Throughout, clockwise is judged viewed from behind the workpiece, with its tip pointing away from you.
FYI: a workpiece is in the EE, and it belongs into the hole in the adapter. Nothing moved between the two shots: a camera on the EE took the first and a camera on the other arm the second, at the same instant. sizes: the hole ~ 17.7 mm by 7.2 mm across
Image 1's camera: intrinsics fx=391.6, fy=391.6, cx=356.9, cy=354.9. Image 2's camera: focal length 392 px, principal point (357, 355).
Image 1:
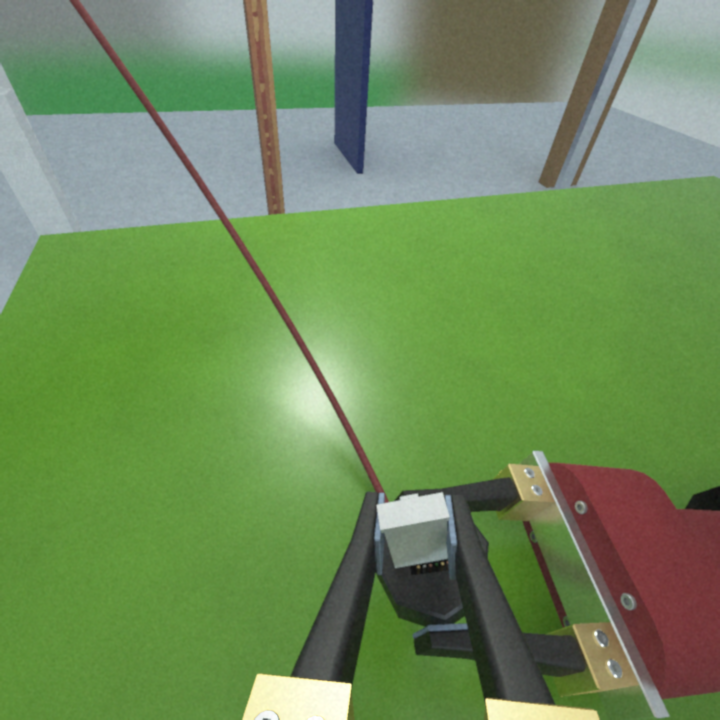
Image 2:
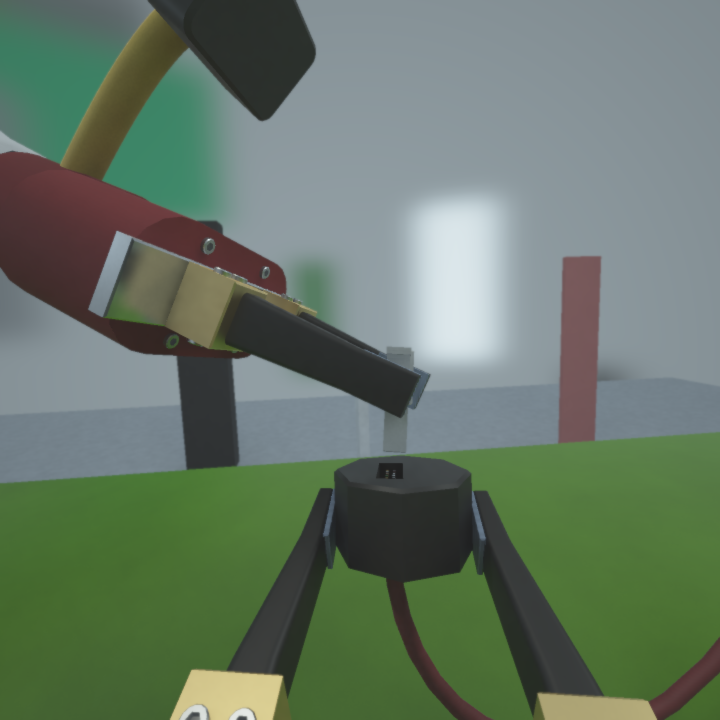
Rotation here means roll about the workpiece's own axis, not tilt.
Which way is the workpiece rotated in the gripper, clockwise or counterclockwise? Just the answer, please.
counterclockwise
